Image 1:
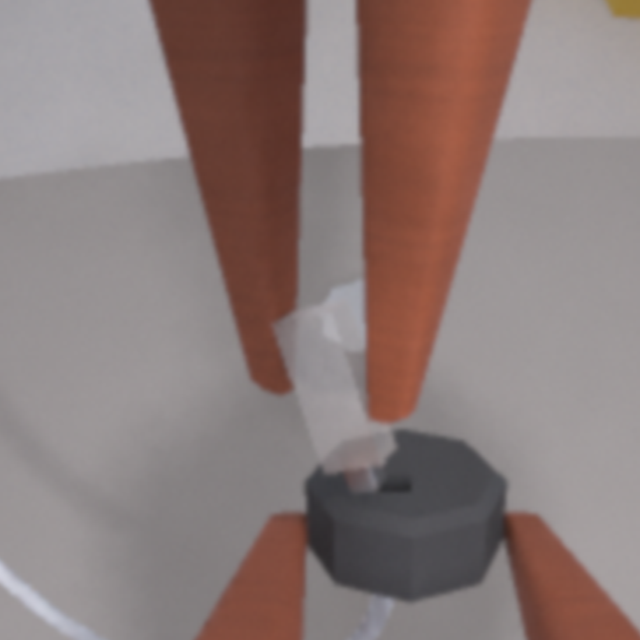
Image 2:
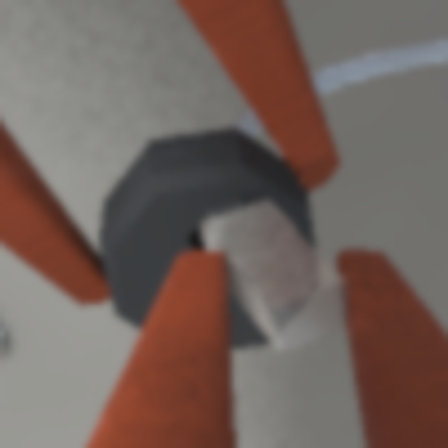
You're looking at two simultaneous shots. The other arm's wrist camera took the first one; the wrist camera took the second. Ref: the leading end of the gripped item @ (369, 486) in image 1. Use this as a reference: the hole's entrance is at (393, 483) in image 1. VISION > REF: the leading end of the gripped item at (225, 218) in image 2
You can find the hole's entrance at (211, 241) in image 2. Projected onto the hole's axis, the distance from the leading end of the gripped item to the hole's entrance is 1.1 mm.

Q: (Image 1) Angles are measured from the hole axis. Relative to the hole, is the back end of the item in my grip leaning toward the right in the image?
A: No
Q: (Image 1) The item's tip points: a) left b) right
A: b
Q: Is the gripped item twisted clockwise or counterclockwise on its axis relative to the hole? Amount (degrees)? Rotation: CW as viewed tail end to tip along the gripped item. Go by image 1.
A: Hard to tell from this view: probably between 38° clockwise and 3° clockwise. A closer look or another angle would help.
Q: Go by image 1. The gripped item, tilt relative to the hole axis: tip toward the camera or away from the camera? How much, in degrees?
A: toward, 9°
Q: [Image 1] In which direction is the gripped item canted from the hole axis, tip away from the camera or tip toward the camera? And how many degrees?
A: toward, 9°
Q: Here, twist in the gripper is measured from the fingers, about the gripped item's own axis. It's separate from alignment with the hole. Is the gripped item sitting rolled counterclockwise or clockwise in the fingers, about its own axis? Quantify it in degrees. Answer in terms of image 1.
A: Unclear from this view: probably between 10° clockwise and 26° counterclockwise. A closer look or another angle would help.
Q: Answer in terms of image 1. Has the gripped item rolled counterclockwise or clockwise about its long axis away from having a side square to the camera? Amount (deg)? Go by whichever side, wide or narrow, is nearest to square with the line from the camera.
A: Unclear from this view: probably between 38° clockwise and 16° counterclockwise. A closer look or another angle would help.
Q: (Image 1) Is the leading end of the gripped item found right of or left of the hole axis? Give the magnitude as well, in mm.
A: left, 4.3 mm
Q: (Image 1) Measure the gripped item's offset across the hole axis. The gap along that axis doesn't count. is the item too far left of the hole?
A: yes
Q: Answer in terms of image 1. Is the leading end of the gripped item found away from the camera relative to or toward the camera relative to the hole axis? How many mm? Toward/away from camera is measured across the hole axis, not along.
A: toward, 3.1 mm
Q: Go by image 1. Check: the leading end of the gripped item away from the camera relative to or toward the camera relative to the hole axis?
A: toward
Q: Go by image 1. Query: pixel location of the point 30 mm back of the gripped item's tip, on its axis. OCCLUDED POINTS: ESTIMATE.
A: (315, 326)
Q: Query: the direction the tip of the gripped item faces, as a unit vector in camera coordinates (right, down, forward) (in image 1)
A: [0.31, 0.87, 0.38]
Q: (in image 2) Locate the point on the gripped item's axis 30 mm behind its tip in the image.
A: (306, 308)
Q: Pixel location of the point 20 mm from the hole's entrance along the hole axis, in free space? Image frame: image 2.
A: (213, 307)
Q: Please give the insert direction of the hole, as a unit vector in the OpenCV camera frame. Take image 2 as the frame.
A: [-0.03, -0.53, 0.85]
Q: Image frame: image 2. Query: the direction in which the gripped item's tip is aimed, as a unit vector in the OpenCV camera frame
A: [-0.38, -0.48, 0.79]
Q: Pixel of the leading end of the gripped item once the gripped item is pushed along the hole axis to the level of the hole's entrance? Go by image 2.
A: (225, 214)
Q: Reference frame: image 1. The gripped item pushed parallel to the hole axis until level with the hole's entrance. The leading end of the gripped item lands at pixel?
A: (368, 491)
